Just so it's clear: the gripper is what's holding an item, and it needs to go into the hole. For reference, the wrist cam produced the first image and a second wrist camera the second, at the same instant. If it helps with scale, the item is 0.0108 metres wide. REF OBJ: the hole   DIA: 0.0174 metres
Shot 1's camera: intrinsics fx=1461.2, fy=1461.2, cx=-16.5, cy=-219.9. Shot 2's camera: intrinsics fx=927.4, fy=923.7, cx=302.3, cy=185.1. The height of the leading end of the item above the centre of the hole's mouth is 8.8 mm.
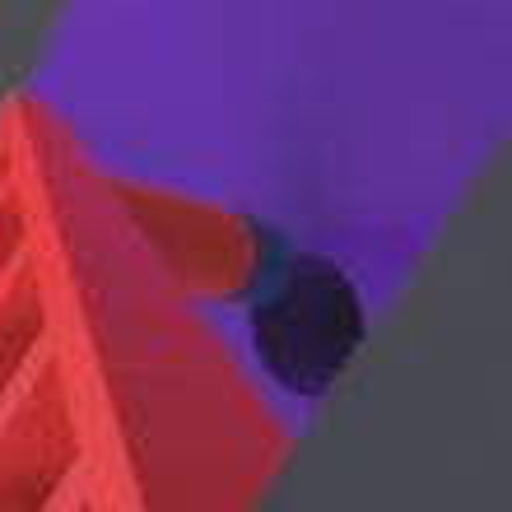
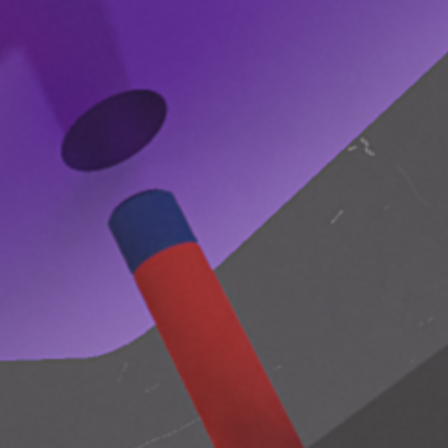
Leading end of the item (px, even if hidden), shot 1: (259, 261)
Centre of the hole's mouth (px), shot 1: (305, 324)
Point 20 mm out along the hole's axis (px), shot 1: (211, 326)
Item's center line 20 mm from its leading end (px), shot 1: (168, 239)
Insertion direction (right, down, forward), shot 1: [0.71, 0.23, 0.66]
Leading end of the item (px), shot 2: (138, 205)
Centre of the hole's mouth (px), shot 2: (115, 131)
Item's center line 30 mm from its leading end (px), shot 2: (226, 382)
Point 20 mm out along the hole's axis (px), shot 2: (183, 233)
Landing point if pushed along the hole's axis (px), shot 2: (111, 163)
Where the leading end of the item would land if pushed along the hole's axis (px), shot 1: (298, 262)

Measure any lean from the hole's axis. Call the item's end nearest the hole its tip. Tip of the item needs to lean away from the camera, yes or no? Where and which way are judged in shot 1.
No

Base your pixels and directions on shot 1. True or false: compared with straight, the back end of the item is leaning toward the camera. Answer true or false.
true

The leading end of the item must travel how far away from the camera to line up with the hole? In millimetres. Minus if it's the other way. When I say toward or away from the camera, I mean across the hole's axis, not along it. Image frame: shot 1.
-0.5

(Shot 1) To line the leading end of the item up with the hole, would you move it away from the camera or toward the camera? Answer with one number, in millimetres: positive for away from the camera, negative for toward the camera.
-0.5

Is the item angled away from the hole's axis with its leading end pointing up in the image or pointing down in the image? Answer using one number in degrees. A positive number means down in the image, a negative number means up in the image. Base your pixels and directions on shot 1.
6.2

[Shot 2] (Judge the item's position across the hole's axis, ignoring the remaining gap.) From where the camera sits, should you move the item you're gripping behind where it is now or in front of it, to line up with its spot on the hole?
In front

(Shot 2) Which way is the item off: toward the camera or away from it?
Away from the camera, 7.0 mm.

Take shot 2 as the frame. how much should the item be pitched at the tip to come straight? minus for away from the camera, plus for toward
-3.8°

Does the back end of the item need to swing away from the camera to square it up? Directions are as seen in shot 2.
No
